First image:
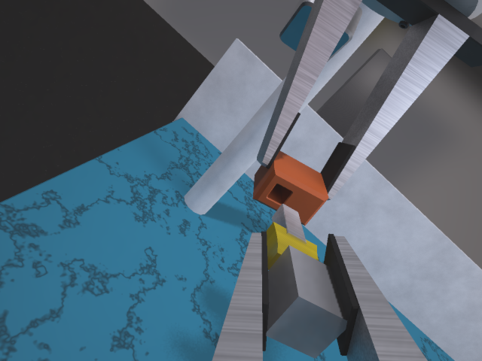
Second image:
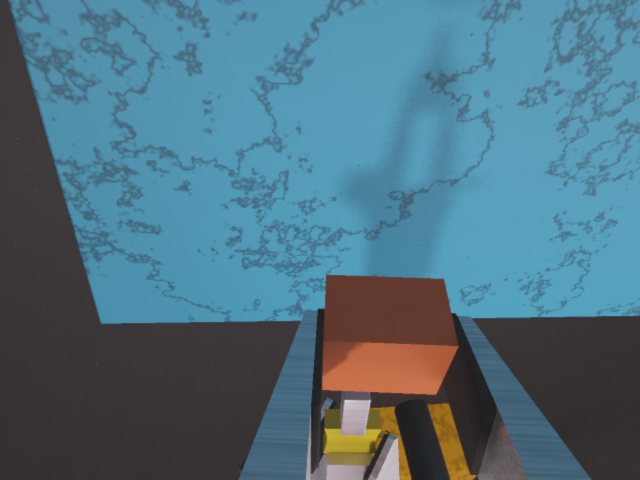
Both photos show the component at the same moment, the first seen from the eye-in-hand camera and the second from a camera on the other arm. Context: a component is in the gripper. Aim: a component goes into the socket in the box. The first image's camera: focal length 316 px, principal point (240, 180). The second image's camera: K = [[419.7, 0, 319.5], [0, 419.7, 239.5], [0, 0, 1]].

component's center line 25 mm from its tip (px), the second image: (351, 430)
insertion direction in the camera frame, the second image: [0.01, -0.70, -0.71]
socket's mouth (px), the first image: (279, 194)

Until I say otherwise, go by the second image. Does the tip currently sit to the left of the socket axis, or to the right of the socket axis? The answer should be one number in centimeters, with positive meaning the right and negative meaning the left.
+0.1
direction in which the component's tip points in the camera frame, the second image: [0.02, -0.77, -0.64]
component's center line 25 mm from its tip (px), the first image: (292, 254)
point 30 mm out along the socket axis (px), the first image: (282, 239)
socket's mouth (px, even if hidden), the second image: (355, 360)
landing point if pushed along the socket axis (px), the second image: (360, 363)
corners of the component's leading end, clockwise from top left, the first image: (282, 202), (298, 212), (287, 226), (271, 217)

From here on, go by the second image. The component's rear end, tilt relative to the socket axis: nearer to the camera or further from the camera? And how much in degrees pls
6° nearer

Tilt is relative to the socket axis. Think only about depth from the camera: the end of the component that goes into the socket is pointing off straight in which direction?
Away from the camera
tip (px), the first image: (284, 214)
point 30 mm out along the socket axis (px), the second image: (348, 408)
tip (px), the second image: (356, 388)
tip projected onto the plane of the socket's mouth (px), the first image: (283, 195)
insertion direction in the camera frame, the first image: [0.07, -0.48, 0.87]

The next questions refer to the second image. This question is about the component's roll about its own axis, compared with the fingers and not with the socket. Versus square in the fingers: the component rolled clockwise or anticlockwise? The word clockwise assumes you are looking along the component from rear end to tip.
clockwise
